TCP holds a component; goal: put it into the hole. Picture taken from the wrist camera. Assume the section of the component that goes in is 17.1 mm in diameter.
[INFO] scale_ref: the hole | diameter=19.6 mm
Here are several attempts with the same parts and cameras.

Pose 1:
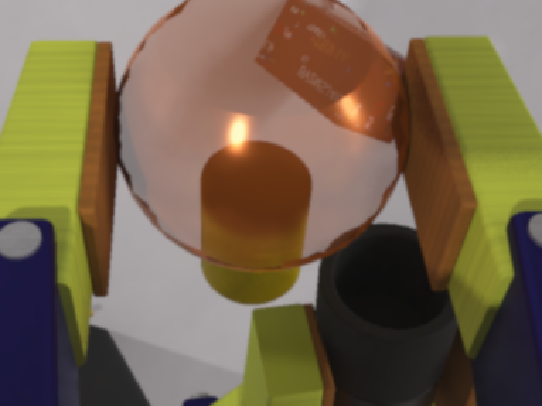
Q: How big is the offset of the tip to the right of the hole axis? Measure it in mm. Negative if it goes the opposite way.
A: -24

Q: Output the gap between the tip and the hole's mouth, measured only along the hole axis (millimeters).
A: 1

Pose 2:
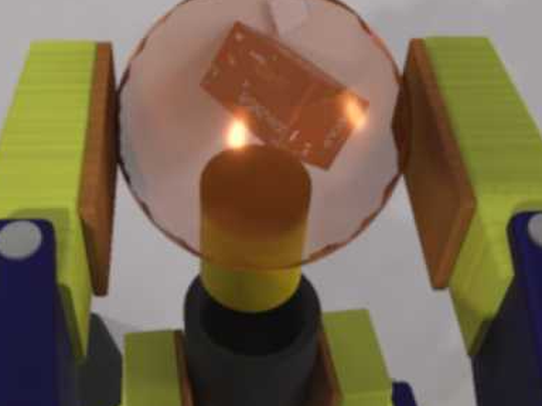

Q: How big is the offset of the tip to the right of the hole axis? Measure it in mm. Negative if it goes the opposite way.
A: -1

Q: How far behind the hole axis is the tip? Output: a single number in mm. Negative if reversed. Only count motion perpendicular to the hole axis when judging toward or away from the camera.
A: 0

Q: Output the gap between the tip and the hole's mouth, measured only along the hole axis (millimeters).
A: 10

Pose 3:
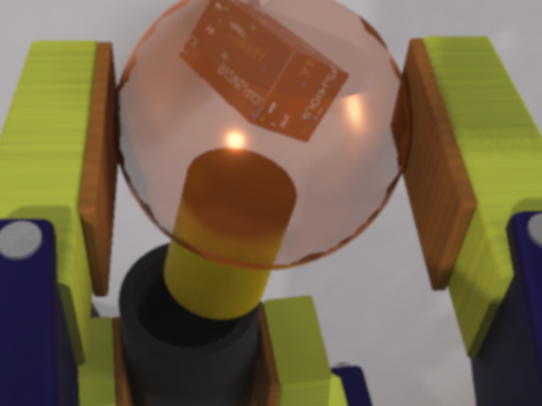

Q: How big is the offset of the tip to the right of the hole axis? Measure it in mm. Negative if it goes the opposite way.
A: 4

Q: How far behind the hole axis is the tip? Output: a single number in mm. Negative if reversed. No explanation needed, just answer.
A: -1

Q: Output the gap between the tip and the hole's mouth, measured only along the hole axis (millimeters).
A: 7

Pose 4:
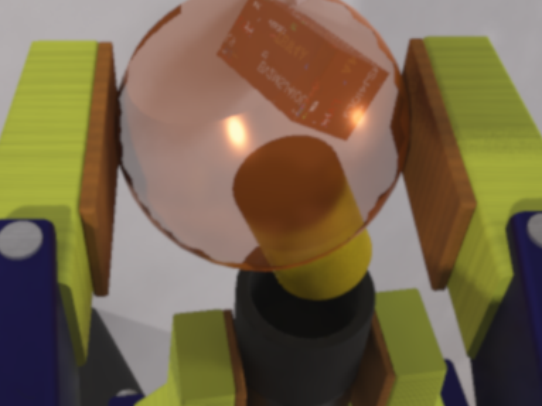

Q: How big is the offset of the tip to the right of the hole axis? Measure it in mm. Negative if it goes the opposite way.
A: 2

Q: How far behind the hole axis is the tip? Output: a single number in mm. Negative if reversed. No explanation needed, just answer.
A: 1

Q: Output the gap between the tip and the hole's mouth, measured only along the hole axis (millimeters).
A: 8

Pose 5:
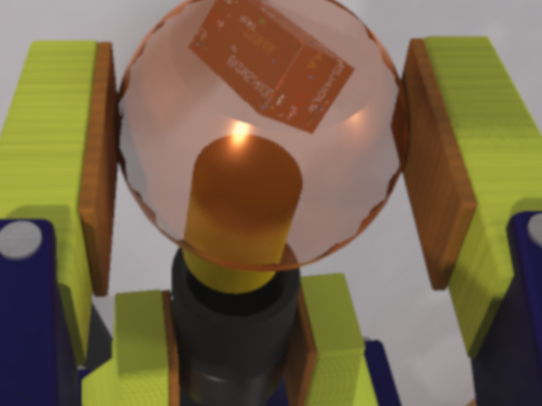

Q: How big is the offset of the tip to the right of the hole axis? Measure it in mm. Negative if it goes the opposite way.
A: -1

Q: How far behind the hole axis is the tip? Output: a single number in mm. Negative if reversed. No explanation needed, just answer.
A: -5

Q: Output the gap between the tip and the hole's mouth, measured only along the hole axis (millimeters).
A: 13
